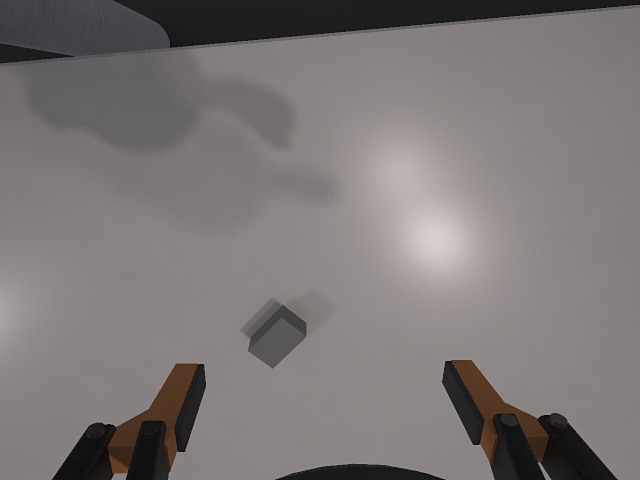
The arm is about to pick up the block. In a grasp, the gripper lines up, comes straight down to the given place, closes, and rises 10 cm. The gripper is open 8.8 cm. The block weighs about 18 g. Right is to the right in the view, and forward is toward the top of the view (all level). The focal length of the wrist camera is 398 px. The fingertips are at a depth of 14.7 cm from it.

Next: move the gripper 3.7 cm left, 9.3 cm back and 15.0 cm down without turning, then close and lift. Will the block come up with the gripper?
Yes.

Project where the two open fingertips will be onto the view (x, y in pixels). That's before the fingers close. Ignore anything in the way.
(211, 348) and (322, 346)

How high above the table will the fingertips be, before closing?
1.2 cm

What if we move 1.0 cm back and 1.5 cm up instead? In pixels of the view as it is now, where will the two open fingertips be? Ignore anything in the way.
(198, 427) and (454, 421)

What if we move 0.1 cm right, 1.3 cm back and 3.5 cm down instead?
(227, 346) and (416, 344)
